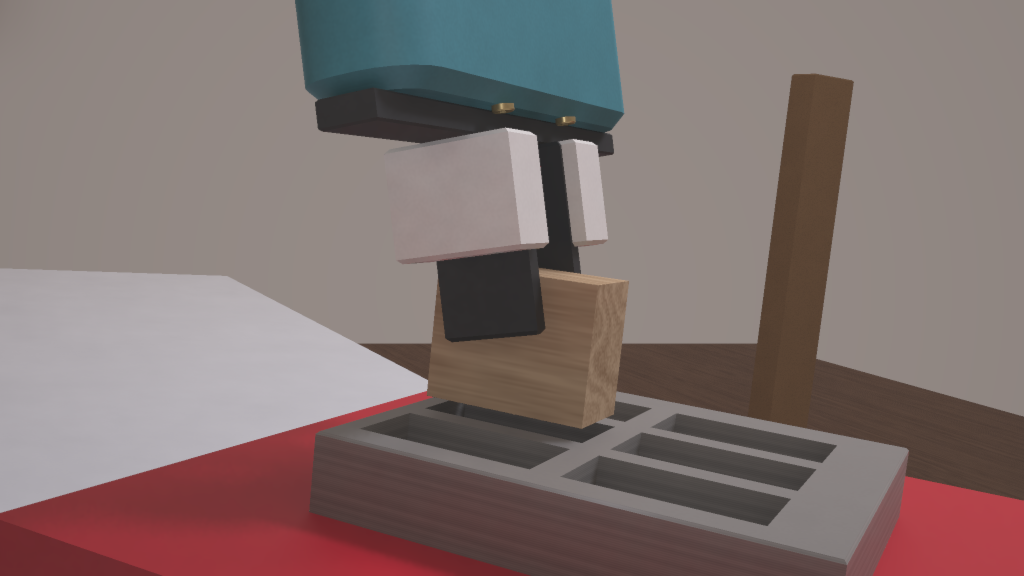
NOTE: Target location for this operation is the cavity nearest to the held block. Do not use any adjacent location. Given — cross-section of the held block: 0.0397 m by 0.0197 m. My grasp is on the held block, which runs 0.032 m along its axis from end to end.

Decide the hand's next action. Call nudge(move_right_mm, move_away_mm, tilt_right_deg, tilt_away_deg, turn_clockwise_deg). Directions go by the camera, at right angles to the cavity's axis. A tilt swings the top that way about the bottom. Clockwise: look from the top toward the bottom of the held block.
nudge(0.3, 0.1, 0, 0, 0)
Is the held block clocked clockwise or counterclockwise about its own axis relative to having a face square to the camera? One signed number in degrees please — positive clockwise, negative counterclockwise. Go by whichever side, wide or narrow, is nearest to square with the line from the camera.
25
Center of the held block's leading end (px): (520, 405)
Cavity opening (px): (520, 417)
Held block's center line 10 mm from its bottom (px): (524, 363)
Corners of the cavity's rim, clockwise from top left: (424, 408), (466, 395), (615, 426), (582, 443)
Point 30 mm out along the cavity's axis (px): (533, 292)
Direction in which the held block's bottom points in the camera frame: [-0.10, 0.99, 0.11]
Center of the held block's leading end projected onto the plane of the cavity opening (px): (519, 417)
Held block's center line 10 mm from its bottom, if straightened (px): (524, 363)
